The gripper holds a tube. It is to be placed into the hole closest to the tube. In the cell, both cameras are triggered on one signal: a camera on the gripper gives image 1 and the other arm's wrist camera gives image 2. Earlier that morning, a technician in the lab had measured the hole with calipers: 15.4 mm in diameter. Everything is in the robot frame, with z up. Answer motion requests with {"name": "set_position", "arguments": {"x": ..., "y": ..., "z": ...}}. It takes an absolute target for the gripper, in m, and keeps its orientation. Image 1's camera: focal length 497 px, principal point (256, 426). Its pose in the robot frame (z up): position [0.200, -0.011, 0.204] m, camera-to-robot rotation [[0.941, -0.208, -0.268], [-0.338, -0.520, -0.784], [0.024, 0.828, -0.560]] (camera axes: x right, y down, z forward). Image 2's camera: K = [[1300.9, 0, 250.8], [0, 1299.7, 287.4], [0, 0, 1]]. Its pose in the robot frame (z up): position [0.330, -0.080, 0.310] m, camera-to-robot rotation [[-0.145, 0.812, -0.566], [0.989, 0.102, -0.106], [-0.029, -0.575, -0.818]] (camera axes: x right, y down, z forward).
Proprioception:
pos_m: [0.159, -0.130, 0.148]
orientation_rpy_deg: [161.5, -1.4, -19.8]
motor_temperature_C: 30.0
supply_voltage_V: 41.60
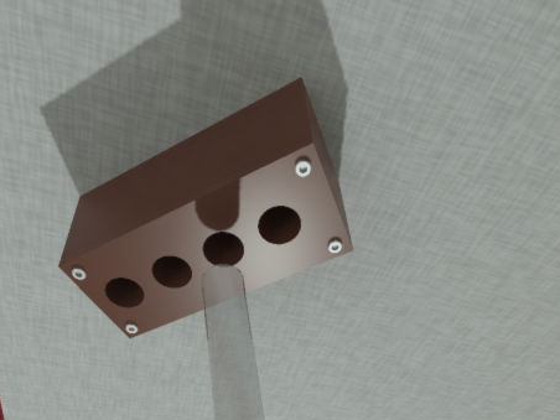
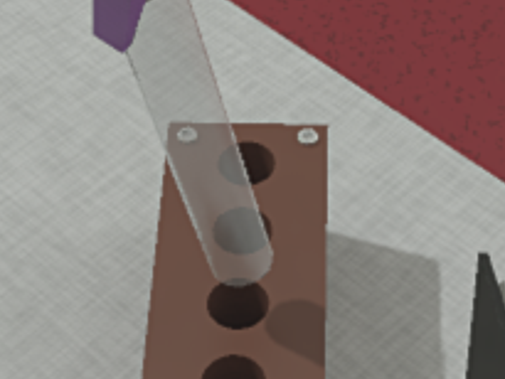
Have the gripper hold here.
{"name": "set_position", "arguments": {"x": 0.159, "y": -0.130, "z": 0.148}}

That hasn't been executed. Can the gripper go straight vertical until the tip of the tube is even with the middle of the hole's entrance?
{"name": "set_position", "arguments": {"x": 0.159, "y": -0.130, "z": 0.130}}
